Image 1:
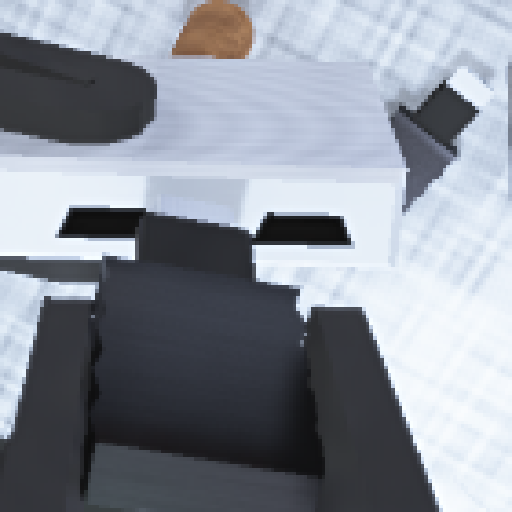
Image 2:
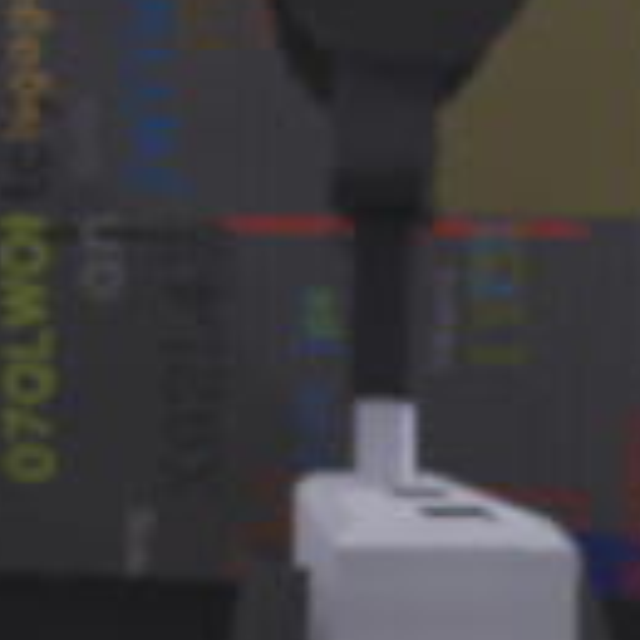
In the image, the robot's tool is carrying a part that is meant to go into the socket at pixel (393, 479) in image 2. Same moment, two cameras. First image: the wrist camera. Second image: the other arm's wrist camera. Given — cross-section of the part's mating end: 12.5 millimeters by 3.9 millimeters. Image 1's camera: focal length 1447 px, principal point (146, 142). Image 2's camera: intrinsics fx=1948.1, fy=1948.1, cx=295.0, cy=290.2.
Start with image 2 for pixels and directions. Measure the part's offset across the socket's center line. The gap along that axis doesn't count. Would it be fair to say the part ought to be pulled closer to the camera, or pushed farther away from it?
pushed
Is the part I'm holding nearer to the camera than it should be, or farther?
It's nearer than it should be.
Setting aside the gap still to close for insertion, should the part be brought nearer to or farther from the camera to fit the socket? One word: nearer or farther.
farther
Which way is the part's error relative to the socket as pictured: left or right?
Left
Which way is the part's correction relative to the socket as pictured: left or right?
Right
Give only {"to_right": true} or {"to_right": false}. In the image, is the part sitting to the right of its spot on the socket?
{"to_right": false}
